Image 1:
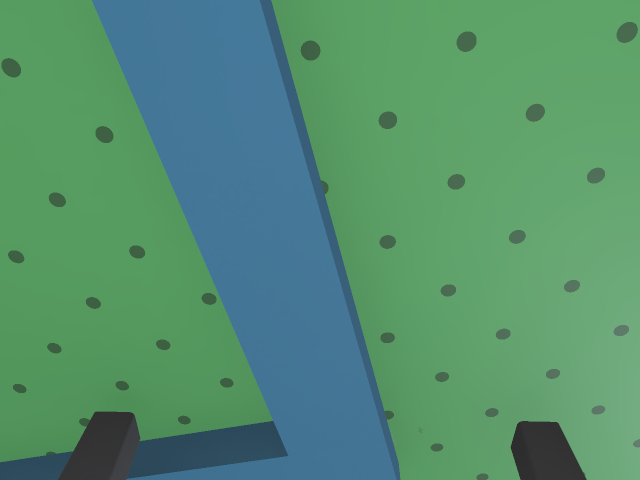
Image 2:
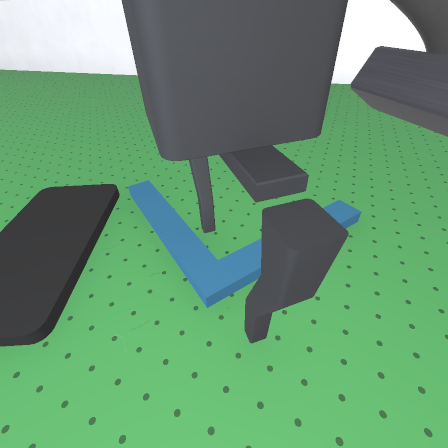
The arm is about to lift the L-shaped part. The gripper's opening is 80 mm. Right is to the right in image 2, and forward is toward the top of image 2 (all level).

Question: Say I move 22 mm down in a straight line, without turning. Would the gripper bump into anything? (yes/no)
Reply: yes
